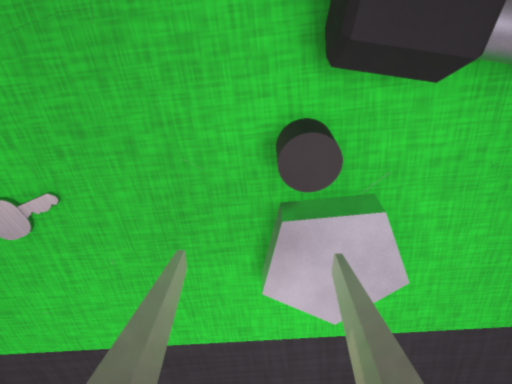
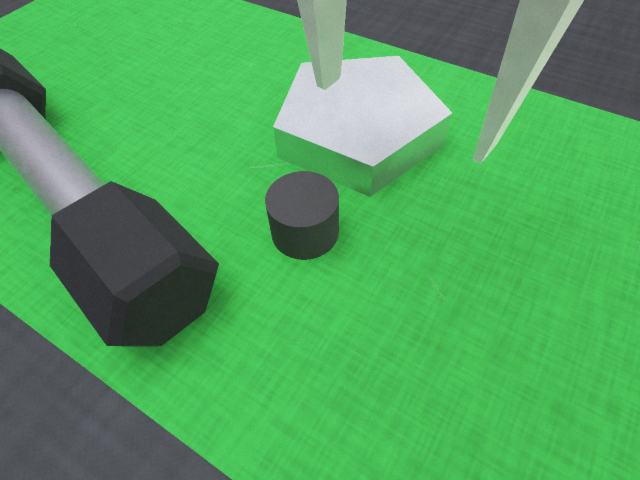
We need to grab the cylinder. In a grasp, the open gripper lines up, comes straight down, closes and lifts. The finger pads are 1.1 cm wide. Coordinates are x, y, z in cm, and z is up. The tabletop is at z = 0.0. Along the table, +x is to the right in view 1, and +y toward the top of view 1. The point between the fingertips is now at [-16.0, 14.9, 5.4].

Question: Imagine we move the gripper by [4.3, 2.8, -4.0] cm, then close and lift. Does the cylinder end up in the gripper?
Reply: No

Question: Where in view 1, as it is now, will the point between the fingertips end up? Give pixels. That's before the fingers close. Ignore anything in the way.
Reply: [348, 161]

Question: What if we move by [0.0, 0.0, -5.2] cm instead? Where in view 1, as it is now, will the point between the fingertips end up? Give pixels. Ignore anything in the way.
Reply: [260, 198]

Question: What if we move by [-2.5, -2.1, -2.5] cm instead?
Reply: [211, 258]

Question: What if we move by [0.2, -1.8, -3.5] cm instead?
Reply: [262, 243]
